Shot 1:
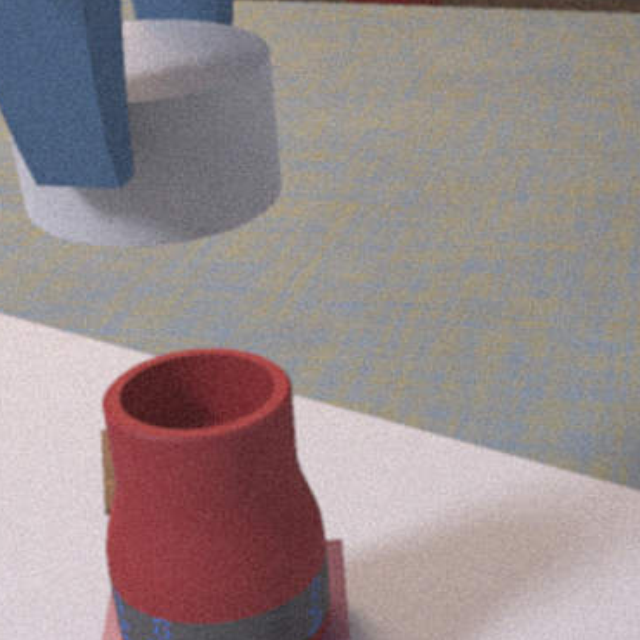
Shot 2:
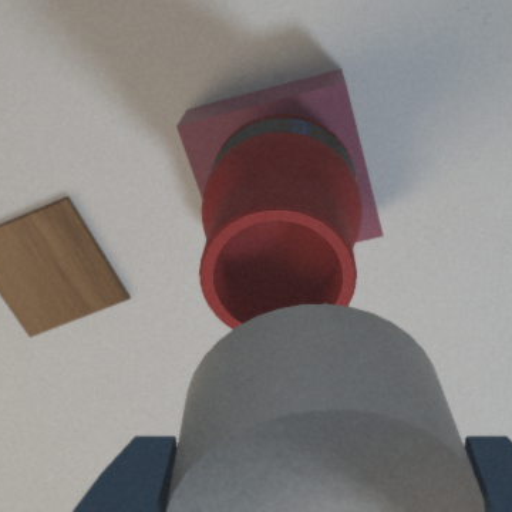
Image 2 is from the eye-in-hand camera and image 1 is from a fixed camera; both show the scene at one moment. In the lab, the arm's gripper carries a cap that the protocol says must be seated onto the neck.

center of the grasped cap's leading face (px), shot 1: (156, 193)
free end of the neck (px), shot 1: (197, 389)
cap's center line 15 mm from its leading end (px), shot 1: (142, 102)
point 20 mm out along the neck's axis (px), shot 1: (184, 290)
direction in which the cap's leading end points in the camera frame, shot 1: [0.01, 0.82, 0.58]
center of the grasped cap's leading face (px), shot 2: (314, 412)
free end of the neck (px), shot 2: (278, 279)
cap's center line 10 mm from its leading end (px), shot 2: (318, 462)
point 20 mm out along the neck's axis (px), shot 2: (274, 334)
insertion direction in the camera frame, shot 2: [0.00, -0.36, 0.93]
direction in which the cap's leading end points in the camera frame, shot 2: [-0.04, -0.36, 0.93]
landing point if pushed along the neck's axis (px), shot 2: (309, 278)
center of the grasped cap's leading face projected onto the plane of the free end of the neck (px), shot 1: (185, 408)
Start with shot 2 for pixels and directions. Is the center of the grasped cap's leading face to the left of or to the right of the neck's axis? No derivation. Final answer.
right
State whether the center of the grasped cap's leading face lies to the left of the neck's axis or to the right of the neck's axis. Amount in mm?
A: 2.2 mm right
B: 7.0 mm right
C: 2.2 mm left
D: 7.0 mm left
B
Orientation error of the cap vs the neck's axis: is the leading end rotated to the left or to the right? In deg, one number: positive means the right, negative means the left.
-3
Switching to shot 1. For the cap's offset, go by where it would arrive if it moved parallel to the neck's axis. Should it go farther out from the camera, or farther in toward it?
Farther out from the camera, 6.5 mm.
